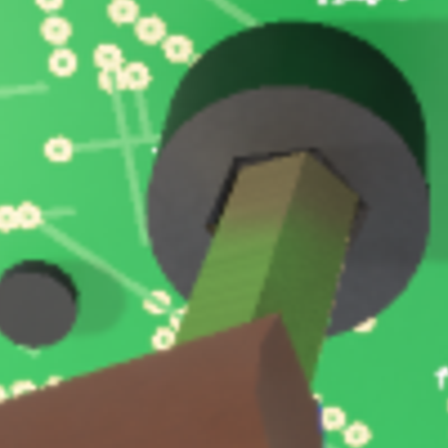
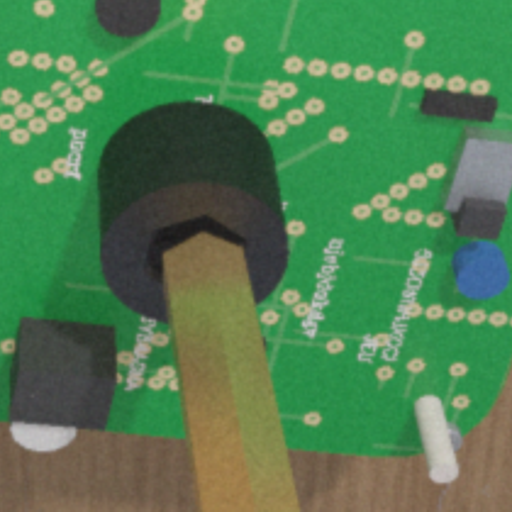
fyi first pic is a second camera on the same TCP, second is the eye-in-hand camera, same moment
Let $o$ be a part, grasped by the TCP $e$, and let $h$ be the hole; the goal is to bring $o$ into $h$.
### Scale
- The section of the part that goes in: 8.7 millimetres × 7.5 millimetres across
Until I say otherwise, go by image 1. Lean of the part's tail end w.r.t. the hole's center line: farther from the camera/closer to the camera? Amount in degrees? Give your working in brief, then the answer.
Leading end at (294, 209)
10 mm back along its center line: (271, 282)
If it were straight, that would be at (286, 285)
The difference has a component of 1.7 px closer to the camera
At about 15.08 px/mm, that's 1.7 / 15.08 = 0.1 mm
Its tail end leans asin(0.1 / 10) = 1° that way, so its leading end points farther from the camera
Answer: 1° closer
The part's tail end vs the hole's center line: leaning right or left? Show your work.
Leading end at (294, 209)
10 mm back along its center line: (271, 282)
If it were straight, that would be at (286, 285)
The difference has a component of 15.6 px left
At about 17.16 px/mm, that's 15.6 / 17.16 = 0.9 mm
Its tail end leans asin(0.9 / 10) = 5° that way, so its leading end points right
Answer: Left
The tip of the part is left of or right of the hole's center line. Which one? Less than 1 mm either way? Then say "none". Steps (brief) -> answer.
Leading end at (294, 209), hole at (287, 218)
Gap along the axis ≈ 0.5 mm
Pushed straight in, it lands at (294, 206)
Its miss has a component of 6.3 px right
Scale that way ≈ 15.82 px/mm
Offset = 6.3 / 15.82 = 0.4 mm
Answer: none
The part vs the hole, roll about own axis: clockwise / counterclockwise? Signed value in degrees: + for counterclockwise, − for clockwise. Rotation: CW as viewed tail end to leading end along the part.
11
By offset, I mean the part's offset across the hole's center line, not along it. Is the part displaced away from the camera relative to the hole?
No
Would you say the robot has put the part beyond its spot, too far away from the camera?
No
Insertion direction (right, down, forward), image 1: [0.07, -0.43, 0.90]
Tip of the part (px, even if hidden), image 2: (202, 265)
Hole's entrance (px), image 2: (195, 256)
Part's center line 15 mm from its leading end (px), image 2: (224, 387)
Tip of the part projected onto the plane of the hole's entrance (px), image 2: (201, 261)
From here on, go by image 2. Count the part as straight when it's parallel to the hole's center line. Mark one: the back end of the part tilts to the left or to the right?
right
